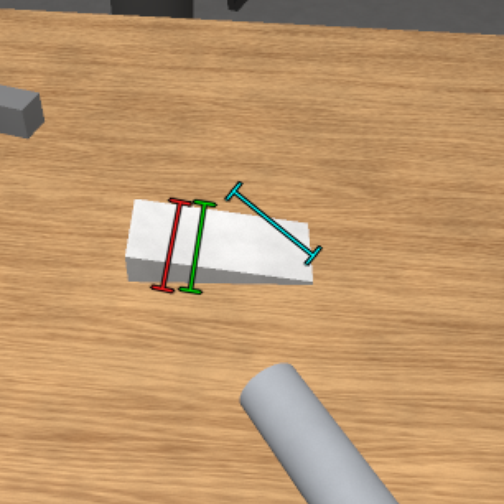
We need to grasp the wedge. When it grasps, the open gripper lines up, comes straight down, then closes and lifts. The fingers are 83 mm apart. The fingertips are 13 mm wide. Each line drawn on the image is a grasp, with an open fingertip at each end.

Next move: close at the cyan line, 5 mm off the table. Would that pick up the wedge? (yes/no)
no
